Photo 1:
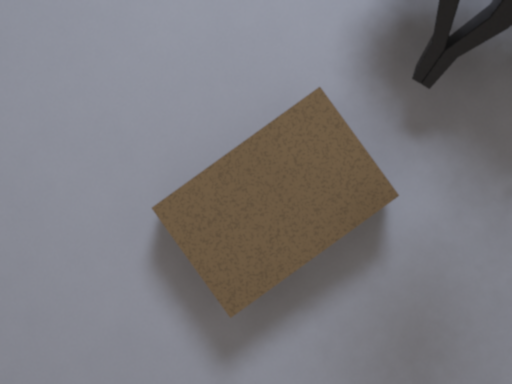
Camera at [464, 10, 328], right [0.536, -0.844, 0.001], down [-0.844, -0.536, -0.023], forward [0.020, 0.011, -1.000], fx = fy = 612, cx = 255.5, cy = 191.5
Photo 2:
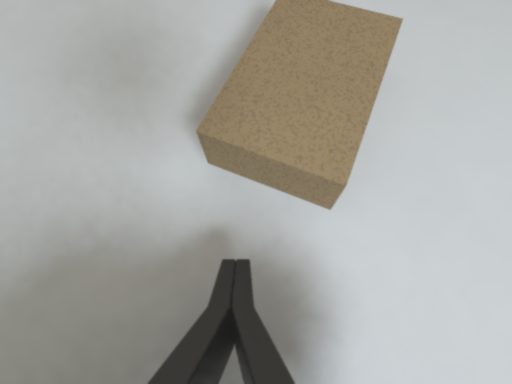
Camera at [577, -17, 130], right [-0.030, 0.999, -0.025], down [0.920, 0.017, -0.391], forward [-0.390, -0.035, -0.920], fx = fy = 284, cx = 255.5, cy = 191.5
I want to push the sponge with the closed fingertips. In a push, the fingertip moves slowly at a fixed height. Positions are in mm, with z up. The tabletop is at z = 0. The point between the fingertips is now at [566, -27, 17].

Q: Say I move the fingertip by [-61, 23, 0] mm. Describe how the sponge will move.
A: It slides along with almost no turn.
